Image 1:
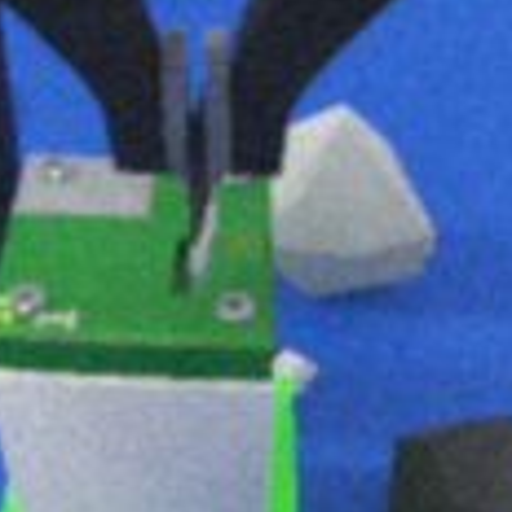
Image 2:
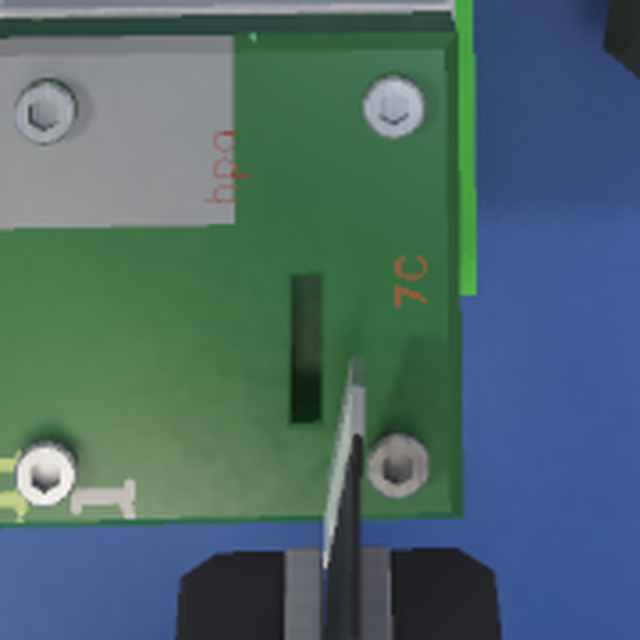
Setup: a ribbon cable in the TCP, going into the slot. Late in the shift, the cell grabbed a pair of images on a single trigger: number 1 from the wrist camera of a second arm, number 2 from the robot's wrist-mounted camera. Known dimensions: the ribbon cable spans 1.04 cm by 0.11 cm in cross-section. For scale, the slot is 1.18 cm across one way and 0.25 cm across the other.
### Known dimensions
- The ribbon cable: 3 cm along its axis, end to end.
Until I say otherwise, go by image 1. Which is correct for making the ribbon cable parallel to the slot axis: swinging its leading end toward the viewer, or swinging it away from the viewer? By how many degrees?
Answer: Toward, 6°

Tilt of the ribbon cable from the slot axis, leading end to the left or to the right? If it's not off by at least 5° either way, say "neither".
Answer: neither

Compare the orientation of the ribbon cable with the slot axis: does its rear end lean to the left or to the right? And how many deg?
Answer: Left, 2°

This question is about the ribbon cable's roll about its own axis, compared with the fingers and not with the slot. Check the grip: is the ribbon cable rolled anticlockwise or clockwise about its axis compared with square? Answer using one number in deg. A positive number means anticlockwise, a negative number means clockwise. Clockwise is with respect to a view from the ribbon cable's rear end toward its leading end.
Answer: -11

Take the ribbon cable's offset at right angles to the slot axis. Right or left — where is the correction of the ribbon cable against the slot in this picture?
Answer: Left

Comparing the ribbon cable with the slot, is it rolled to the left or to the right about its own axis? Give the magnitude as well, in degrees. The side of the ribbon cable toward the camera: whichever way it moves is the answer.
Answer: Left, 11°

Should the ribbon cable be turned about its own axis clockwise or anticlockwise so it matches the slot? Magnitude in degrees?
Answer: Anticlockwise, 11°

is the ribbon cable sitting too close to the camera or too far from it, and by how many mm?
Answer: too close to the camera, 4 mm

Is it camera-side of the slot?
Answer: Yes.

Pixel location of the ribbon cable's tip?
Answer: (205, 265)

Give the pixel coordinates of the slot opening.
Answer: (183, 265)

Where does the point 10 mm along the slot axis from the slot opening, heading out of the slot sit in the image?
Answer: (182, 212)

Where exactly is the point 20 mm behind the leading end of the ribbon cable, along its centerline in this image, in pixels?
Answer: (200, 162)

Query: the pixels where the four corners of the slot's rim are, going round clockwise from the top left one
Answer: (176, 237), (193, 237), (190, 295), (172, 294)

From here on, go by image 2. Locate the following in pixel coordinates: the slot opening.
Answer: (306, 350)

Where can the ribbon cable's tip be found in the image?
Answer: (346, 419)

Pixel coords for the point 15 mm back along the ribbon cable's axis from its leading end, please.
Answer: (343, 548)

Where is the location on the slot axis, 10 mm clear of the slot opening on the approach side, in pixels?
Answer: (305, 409)

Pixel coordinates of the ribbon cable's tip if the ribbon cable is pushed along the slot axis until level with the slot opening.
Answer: (345, 396)

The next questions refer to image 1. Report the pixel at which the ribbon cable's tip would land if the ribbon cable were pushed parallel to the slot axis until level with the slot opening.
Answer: (204, 284)

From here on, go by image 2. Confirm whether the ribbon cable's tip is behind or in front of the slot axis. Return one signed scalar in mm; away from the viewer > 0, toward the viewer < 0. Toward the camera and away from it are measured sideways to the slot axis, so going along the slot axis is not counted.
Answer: 4
